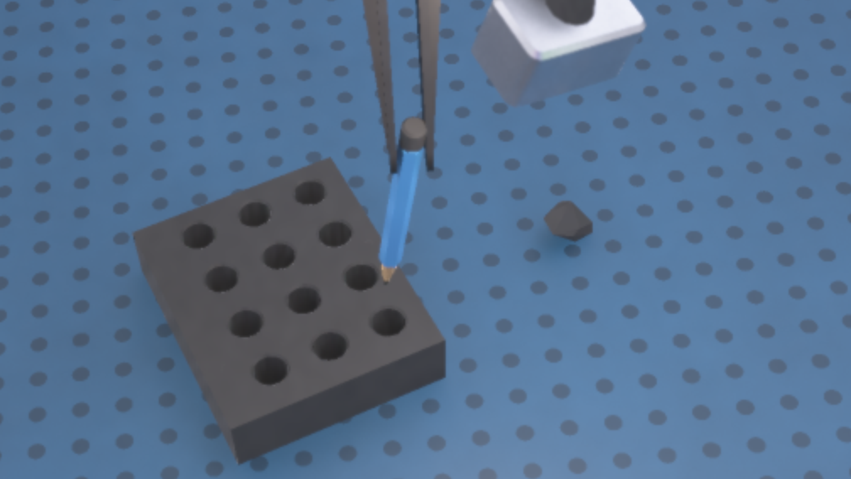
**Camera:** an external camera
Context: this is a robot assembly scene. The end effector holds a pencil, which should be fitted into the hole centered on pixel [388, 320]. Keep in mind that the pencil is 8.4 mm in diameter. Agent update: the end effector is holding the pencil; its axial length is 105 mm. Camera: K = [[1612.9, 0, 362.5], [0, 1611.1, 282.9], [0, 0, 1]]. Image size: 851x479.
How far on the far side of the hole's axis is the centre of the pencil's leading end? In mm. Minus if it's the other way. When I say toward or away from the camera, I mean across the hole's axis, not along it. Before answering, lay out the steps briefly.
Leading end at (385, 284), hole at (388, 320)
Gap along the axis ≈ 11.2 mm
Pushed straight in, it lands at (386, 302)
Its miss has a component of 18.8 px to the far side
Scale that way ≈ 2.11 px/mm
Offset = 18.8 / 2.11 = 8.9 mm
=> 8.9

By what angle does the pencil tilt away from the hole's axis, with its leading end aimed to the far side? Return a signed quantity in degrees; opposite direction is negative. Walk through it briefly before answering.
Leading end at (385, 284)
50 mm back along its center line: (398, 215)
If it were straight, that would be at (379, 198)
The difference has a component of 16.3 px to the near side
At about 2.17 px/mm, that's 16.3 / 2.17 = 7.5 mm
Its top leans asin(7.5 / 50) = 9° that way, so its leading end points to the far side
=> 9

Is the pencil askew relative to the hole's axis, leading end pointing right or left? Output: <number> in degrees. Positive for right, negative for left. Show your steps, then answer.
Leading end at (385, 284)
50 mm back along its center line: (398, 215)
If it were straight, that would be at (379, 198)
The difference has a component of 17.1 px right
At about 2.85 px/mm, that's 17.1 / 2.85 = 6.0 mm
Its top leans asin(6.0 / 50) = 7° that way, so its leading end points left
=> -7

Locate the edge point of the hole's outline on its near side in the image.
(389, 334)

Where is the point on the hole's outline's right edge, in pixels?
(405, 319)

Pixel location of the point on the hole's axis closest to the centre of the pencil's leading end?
(387, 303)
